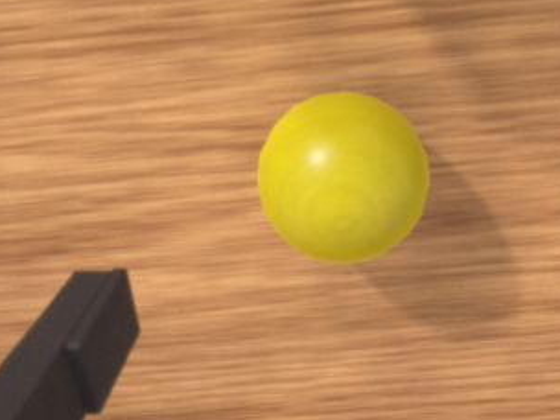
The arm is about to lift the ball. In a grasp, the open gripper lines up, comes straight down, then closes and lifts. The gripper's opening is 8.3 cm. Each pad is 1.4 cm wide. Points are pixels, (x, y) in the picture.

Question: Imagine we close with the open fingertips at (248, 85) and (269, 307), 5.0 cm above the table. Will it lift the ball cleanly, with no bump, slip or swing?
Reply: No.
